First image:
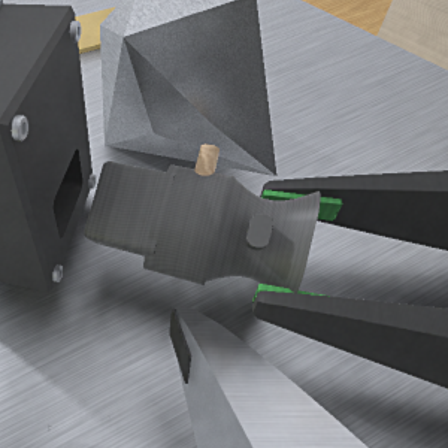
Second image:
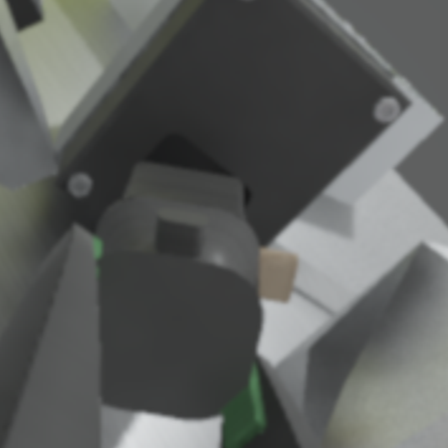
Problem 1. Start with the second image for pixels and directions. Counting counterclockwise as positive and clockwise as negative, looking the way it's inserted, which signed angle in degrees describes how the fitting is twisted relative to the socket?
31°

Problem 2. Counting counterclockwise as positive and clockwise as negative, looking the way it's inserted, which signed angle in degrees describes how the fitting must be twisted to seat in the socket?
-31°

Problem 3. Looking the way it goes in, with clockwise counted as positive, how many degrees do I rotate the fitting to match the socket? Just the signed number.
+31

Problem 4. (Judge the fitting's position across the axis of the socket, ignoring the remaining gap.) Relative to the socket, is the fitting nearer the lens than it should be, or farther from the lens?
Nearer

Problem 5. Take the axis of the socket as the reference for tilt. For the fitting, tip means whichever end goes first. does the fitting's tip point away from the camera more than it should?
yes

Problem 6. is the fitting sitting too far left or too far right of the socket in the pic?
too far left

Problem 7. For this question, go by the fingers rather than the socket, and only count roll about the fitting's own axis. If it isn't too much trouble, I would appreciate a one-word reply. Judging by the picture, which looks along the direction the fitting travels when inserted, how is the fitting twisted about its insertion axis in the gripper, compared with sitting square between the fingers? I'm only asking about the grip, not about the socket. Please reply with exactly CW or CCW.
CCW

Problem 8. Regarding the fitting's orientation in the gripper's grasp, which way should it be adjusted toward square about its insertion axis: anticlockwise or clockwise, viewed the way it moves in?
Clockwise

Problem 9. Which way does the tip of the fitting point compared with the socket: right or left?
Right

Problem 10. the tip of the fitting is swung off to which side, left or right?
right
